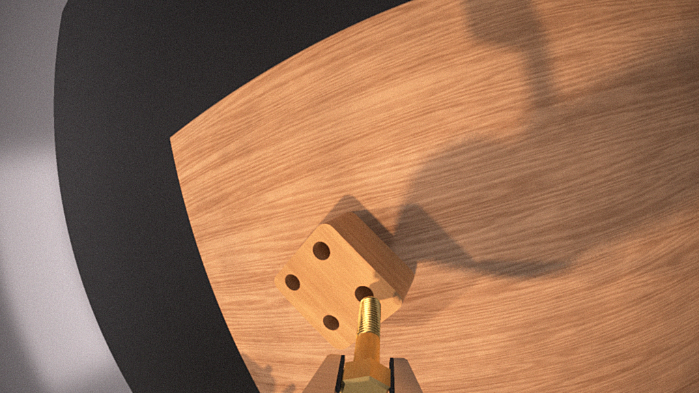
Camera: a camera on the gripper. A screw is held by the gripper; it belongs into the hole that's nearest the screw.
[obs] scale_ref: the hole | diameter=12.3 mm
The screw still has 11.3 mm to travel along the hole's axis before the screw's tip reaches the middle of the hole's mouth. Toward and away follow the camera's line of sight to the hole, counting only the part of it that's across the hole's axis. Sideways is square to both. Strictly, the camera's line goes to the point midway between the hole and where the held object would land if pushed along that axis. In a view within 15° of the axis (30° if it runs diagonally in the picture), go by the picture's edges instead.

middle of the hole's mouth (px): (364, 294)
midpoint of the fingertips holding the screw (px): (367, 359)
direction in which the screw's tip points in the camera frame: [0.10, -0.27, 0.96]
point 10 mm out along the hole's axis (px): (358, 302)
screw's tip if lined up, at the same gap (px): (357, 303)
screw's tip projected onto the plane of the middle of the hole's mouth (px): (376, 295)

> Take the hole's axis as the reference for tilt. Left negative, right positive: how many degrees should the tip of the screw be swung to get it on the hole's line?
18°

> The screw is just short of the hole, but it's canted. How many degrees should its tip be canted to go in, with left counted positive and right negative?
-18°

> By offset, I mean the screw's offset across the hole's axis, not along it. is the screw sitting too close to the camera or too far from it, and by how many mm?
too close to the camera, 5 mm

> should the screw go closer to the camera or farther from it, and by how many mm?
farther from the camera, 5 mm
